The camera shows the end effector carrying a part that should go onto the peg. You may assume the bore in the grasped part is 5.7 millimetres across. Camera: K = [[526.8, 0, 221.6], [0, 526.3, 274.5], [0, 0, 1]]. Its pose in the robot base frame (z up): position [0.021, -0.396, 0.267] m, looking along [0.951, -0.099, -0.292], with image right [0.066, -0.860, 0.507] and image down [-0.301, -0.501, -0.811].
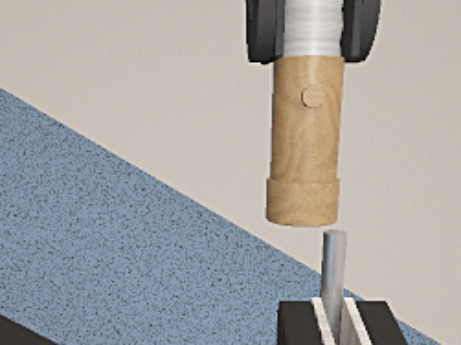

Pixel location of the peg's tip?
(335, 232)
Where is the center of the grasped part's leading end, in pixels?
(301, 219)
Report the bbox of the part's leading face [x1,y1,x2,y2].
[265, 212, 337, 227]
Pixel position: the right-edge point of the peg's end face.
(347, 232)
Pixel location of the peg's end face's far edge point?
(335, 229)
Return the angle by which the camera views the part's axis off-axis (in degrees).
79 degrees
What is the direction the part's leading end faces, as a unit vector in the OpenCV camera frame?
[0.00, 0.95, 0.30]
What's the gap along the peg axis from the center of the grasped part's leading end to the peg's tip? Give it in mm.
2 mm
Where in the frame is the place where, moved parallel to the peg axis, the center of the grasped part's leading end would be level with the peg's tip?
(300, 227)
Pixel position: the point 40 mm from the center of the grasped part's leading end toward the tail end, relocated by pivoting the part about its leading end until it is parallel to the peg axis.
(309, 29)
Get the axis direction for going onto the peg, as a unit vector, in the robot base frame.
[0.00, -0.51, -0.86]
